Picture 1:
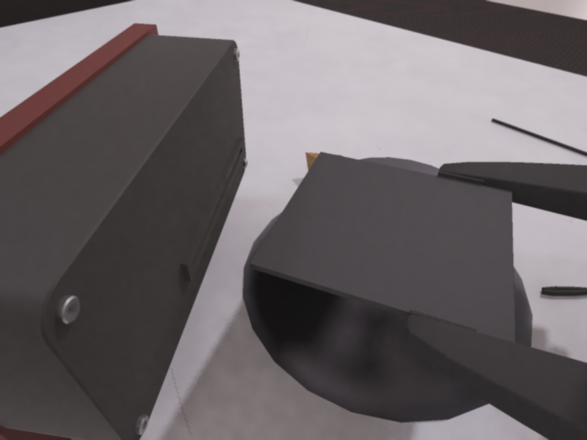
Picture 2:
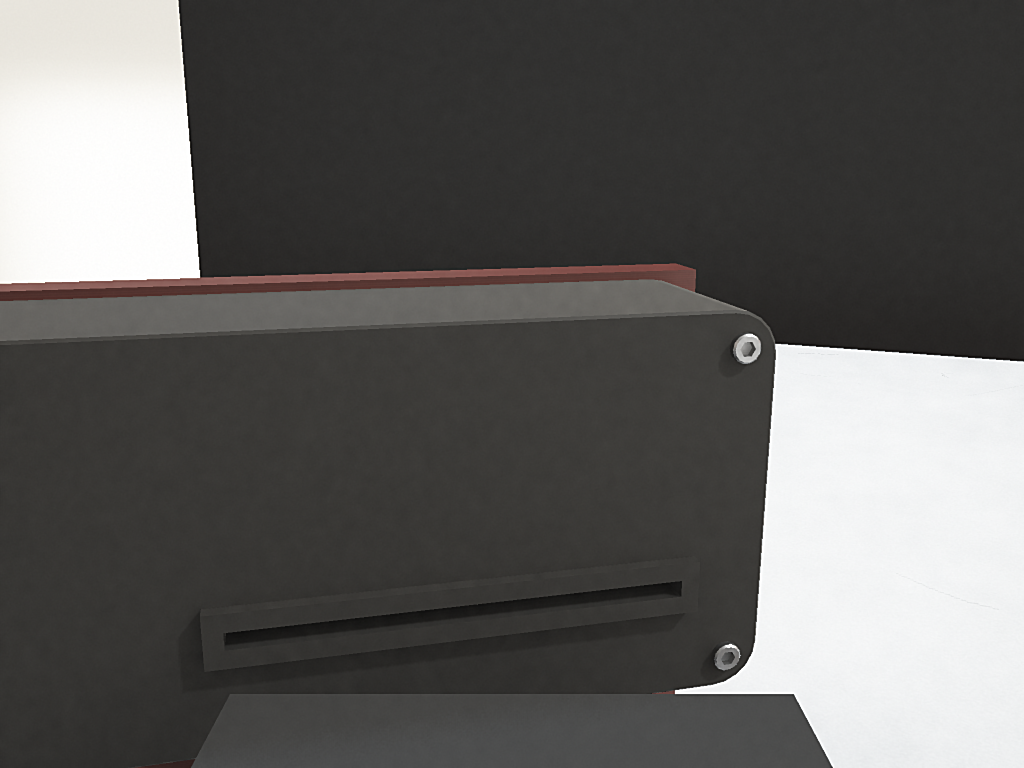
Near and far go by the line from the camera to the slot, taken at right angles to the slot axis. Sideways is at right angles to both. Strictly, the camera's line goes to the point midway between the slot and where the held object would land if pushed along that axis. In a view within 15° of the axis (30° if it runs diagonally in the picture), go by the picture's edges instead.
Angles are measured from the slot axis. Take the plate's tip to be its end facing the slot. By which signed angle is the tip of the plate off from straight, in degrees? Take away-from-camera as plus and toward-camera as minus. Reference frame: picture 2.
+6°

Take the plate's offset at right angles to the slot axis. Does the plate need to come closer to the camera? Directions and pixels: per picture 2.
No.

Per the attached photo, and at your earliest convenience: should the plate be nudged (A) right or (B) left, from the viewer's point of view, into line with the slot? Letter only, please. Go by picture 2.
B

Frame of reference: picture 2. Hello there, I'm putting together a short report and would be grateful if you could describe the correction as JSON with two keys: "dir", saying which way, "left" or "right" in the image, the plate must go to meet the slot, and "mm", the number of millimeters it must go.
{"dir": "left", "mm": 1.0}

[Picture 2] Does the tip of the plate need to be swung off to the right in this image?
No.

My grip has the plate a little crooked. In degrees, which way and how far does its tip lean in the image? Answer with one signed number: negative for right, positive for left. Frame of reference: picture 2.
-13°
